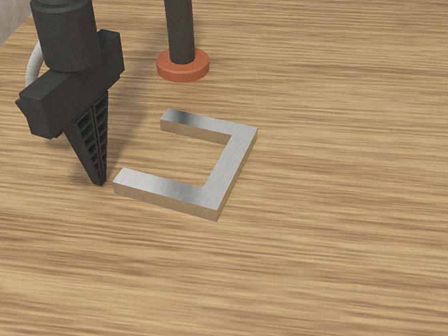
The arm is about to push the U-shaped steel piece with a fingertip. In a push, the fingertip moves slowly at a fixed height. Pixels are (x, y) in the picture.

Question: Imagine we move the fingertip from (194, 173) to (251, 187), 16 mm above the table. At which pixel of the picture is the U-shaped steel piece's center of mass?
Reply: (200, 161)

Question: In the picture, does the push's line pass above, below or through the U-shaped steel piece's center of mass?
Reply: Below it

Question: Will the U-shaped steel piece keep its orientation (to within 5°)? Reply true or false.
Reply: false
